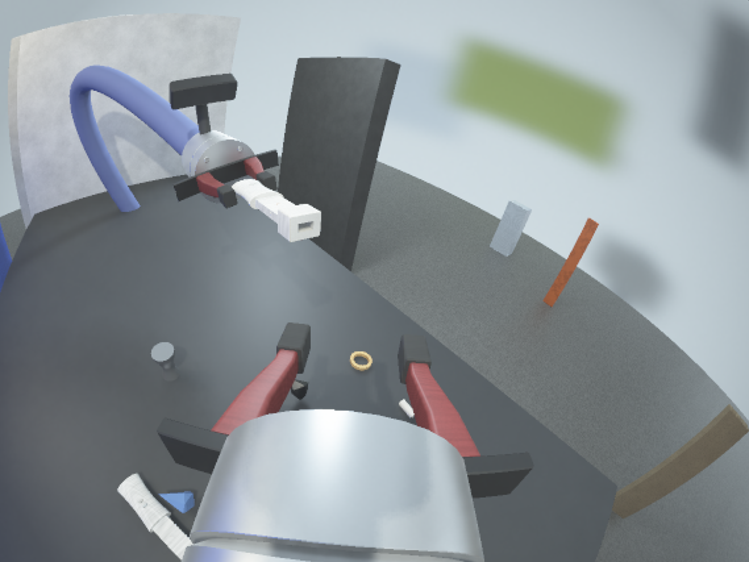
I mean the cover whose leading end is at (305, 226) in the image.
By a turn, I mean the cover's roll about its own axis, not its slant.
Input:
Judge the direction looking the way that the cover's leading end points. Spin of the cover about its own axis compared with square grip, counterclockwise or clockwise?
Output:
Counterclockwise
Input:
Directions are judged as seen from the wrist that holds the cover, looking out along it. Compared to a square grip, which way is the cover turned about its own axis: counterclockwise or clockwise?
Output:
Counterclockwise
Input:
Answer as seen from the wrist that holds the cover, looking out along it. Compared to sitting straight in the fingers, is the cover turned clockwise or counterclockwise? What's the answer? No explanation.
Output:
Counterclockwise
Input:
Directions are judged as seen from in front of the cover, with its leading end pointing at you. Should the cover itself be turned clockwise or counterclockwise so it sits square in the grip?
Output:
Counterclockwise
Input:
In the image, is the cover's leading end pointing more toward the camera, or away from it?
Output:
Toward
